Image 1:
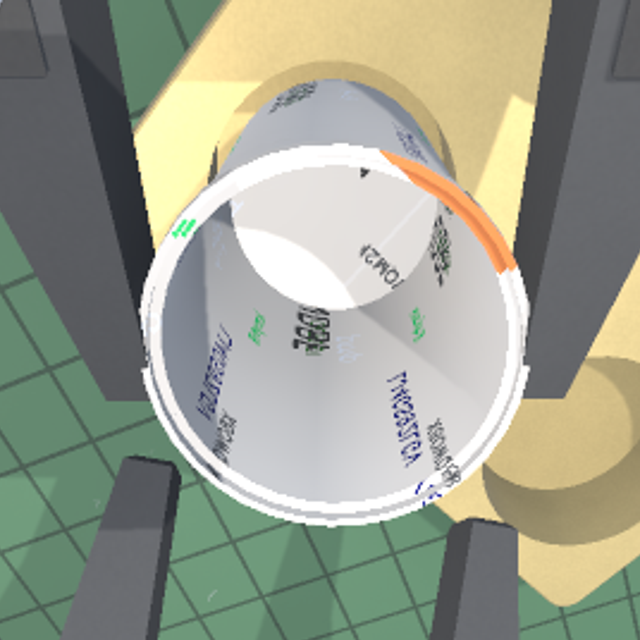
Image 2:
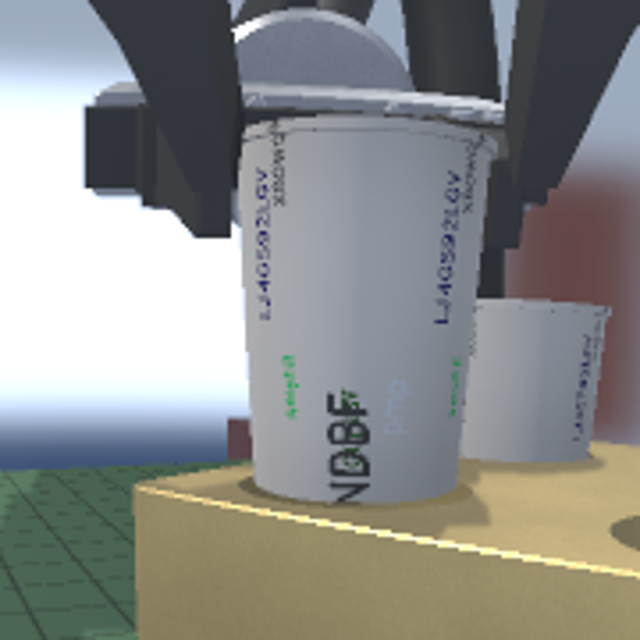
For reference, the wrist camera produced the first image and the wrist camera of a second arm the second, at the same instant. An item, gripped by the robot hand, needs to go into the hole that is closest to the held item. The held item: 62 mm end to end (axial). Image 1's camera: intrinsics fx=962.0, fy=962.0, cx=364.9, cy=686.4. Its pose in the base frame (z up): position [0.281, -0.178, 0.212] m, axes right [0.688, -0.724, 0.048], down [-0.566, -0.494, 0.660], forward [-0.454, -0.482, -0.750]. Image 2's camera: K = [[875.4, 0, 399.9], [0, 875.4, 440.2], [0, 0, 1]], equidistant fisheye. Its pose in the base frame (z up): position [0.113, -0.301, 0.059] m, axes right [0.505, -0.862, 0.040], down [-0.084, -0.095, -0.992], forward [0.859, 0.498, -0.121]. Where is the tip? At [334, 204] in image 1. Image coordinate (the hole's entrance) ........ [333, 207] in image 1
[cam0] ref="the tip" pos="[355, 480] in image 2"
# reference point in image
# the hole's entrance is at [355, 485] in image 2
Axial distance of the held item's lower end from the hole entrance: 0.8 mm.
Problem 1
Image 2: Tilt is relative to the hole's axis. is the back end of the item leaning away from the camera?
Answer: no

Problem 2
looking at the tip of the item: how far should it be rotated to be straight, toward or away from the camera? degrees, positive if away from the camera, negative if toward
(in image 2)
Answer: -2°

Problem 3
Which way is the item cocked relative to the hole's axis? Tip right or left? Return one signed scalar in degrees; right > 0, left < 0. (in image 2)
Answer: 1

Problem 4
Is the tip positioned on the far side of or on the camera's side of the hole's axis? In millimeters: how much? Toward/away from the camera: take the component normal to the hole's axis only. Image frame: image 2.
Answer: far side, 0.8 mm

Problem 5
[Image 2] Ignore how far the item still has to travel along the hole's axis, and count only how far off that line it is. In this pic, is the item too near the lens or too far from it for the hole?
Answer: Too far
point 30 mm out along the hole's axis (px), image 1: [338, 264]
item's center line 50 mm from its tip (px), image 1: [335, 321]
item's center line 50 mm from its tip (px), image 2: [362, 210]
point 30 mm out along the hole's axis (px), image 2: [361, 324]
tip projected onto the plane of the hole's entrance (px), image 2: [355, 485]
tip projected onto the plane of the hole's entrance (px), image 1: [333, 203]

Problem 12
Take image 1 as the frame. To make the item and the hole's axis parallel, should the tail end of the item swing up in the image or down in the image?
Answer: up

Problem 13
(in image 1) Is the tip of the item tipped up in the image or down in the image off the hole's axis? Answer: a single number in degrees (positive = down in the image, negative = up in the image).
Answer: -2
